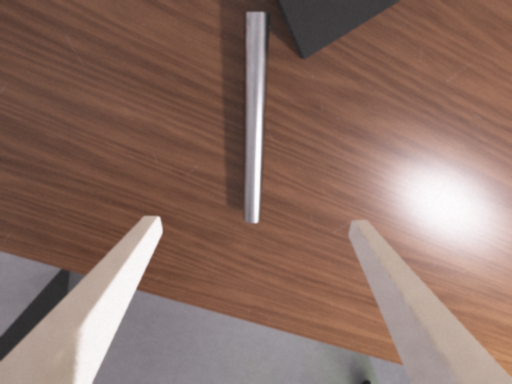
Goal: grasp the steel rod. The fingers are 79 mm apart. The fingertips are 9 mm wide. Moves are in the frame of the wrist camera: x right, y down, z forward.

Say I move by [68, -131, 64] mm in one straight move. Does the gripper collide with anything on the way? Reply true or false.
true

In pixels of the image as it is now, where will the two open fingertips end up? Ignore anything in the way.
[297, 15] and [415, 17]

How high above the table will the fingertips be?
14 mm

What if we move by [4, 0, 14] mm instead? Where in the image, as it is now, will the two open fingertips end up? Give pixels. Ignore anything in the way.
[179, 220] and [347, 223]

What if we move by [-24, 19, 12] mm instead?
[118, 260] and [287, 264]

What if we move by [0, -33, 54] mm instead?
[193, 161] and [318, 163]

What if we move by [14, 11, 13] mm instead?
[201, 243] and [369, 246]

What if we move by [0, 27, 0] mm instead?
[160, 288] and [350, 291]

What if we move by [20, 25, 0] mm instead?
[208, 283] and [397, 286]

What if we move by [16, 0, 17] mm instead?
[208, 219] and [370, 222]

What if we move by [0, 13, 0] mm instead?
[160, 254] and [350, 258]
